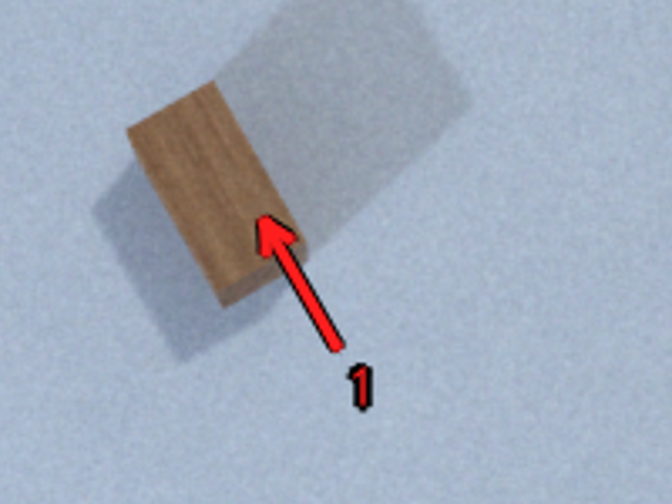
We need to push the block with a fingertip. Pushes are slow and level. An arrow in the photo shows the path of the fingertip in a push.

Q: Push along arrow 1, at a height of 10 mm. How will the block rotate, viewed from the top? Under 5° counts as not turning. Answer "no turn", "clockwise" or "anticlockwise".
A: anticlockwise
